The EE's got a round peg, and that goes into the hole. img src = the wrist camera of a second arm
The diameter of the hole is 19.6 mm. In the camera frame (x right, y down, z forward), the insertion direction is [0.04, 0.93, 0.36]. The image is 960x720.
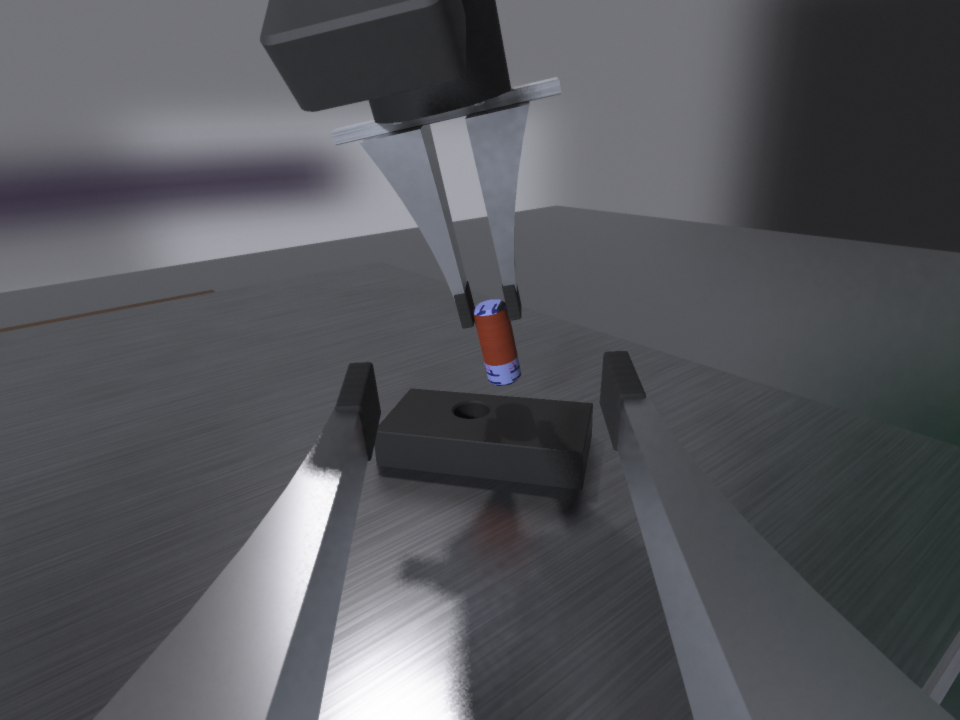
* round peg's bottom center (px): [505, 379]
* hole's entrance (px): [471, 409]
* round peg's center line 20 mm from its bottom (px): [498, 346]
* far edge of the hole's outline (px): [471, 401]
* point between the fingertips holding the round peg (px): [492, 316]
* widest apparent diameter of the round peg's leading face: 26 px
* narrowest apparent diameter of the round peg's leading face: 12 px
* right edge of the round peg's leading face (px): [518, 376]
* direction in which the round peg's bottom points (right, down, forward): [0.21, 0.89, 0.41]
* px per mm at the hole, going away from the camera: 0.8
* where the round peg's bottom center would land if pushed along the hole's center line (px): [506, 403]
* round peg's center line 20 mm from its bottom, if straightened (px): [504, 344]

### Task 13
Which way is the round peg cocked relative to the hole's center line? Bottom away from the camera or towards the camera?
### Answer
away

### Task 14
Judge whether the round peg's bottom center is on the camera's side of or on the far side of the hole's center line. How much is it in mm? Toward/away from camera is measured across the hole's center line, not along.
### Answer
5.0 mm to the far side

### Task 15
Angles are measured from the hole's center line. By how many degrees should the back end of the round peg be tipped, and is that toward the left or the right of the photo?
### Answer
10°, toward the right.

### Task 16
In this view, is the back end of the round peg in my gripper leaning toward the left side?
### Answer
Yes
